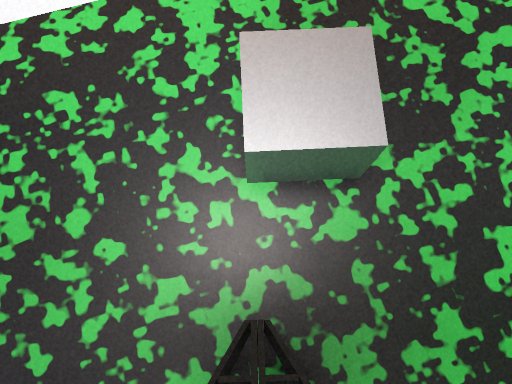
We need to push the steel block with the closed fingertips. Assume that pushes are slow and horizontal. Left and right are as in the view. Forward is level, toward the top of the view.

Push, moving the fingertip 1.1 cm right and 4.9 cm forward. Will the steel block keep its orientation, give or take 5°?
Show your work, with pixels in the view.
The push goes from (257, 326) to (294, 155).
In the view, it goes mostly up.
The center of mass is at (304, 110). Projected to the push's height, it's at (301, 120).
The push's line passes through the center of mass.
Pushing up, through the center of mass, slides it with almost no turn.
Answer: Yes.

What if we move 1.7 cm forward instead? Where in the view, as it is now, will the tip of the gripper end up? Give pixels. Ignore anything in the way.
(257, 264)

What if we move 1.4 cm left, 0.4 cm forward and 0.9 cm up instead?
(202, 312)

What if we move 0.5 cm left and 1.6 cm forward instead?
(240, 265)
